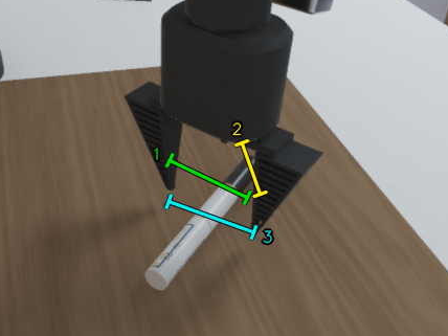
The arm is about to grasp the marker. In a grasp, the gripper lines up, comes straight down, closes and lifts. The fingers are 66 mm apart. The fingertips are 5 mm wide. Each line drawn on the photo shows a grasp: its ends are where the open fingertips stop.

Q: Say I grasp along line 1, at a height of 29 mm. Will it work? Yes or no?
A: No
